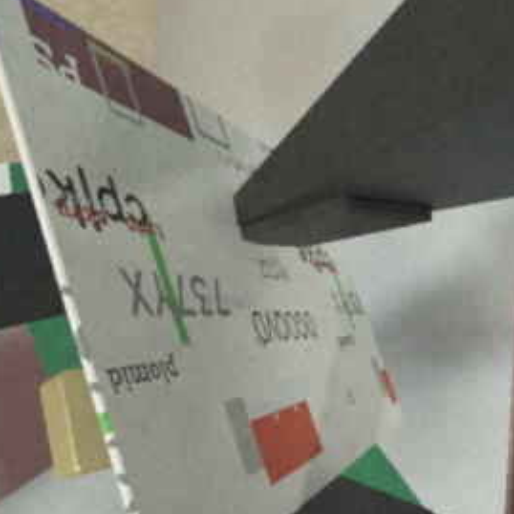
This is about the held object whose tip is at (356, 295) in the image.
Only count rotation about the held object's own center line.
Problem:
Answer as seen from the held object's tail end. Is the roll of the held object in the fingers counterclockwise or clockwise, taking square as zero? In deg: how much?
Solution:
Counterclockwise, 20°
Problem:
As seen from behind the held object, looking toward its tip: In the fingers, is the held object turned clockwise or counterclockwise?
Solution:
Counterclockwise
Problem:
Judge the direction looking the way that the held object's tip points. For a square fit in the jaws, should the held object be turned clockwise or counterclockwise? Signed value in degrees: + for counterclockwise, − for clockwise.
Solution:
-20
